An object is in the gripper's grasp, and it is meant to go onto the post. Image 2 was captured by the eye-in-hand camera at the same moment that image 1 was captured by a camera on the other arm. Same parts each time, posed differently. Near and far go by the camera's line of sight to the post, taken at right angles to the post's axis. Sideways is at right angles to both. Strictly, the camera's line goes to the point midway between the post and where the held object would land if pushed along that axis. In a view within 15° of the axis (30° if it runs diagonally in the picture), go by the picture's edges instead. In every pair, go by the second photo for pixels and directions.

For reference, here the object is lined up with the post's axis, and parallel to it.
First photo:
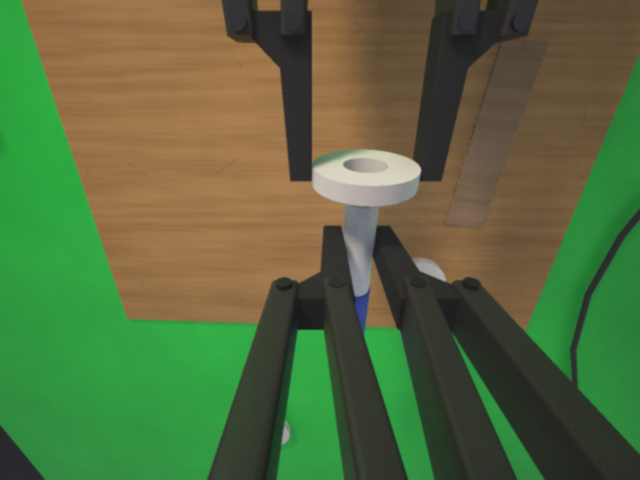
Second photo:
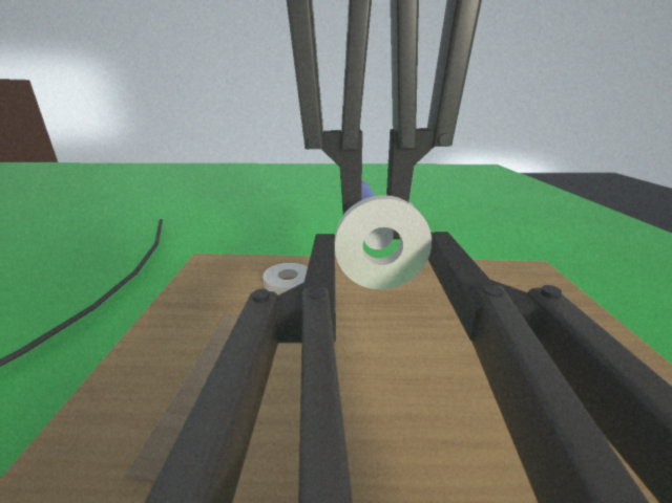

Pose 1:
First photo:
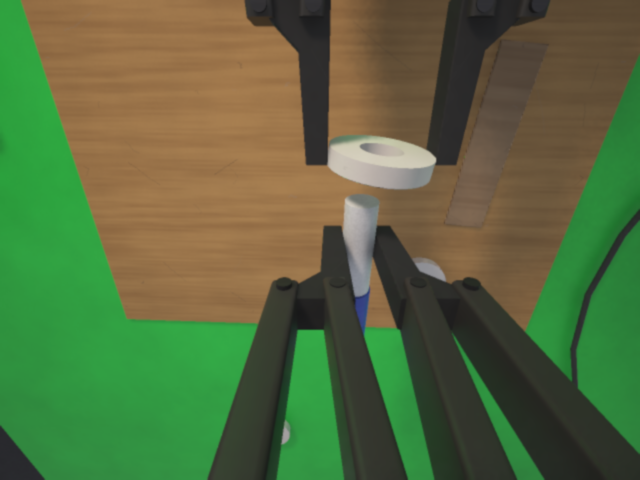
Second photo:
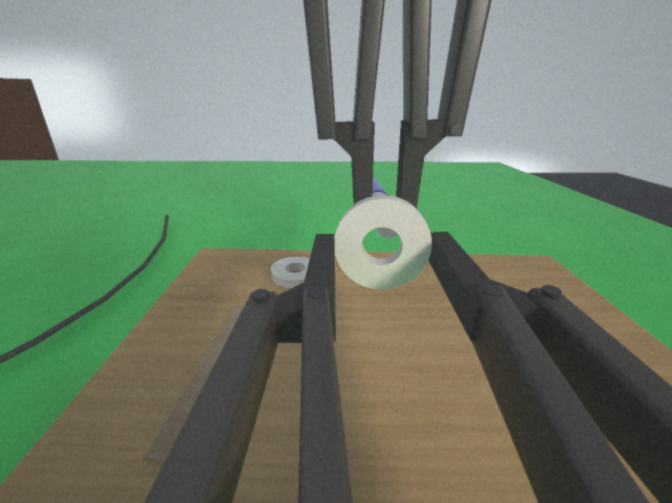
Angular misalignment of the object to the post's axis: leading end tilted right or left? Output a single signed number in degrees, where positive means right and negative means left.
+5.4
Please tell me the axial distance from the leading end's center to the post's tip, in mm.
11.1 mm

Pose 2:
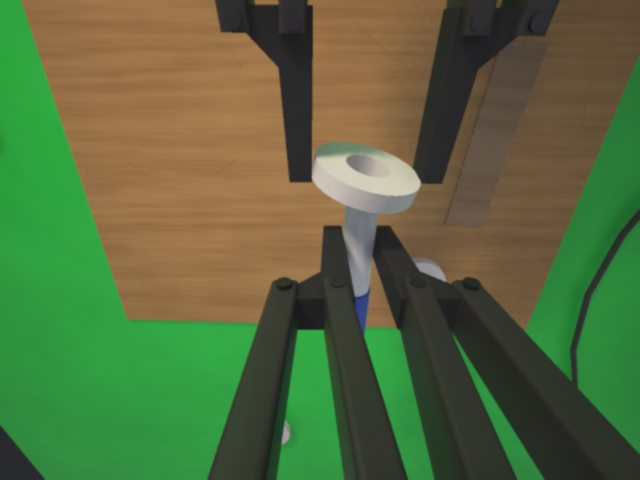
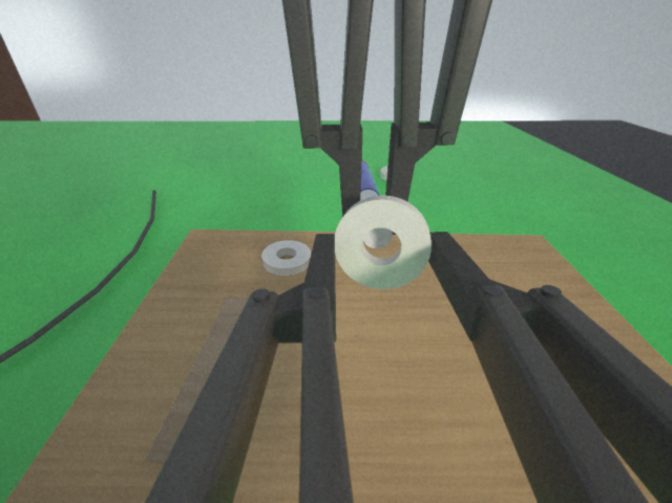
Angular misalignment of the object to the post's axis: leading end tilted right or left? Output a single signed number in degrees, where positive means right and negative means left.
+10.0
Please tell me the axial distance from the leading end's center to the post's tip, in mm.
7.4 mm

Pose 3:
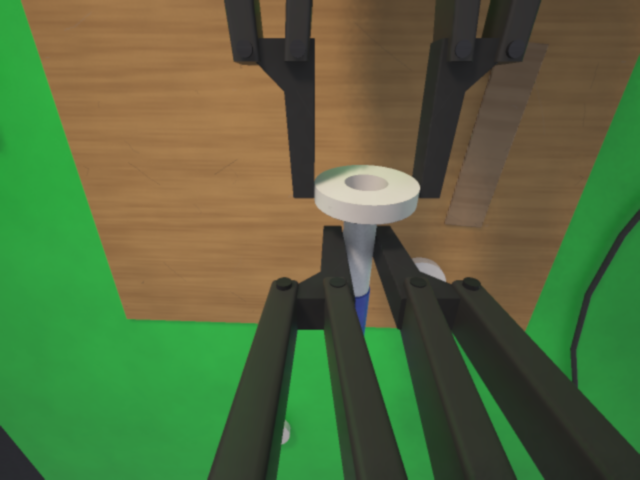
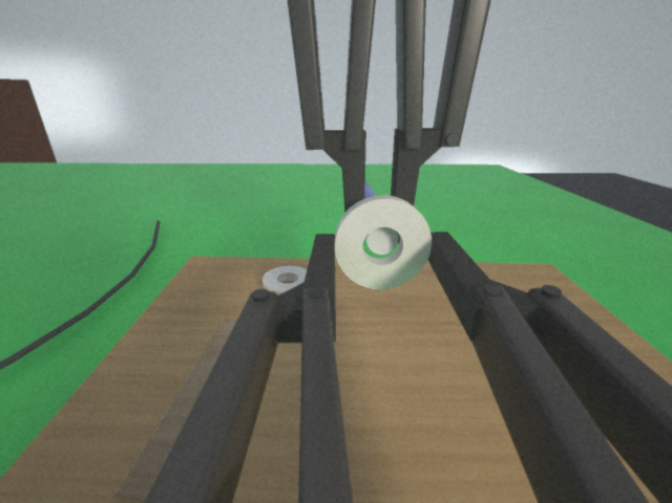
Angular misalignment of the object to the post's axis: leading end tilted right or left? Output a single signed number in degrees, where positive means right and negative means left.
-0.2
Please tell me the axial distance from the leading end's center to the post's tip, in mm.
0.2 mm

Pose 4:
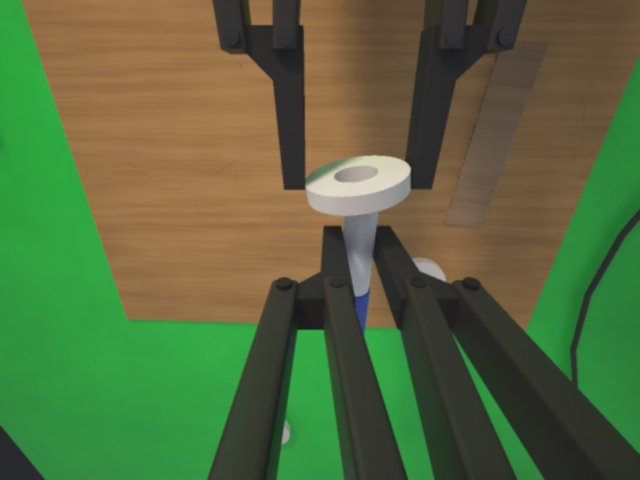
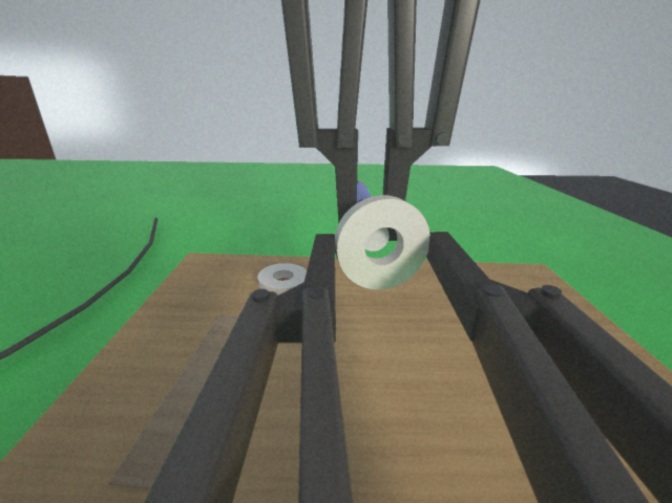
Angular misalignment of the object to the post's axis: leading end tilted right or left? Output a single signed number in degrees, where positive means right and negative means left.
-9.2
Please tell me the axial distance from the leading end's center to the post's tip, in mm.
3.4 mm
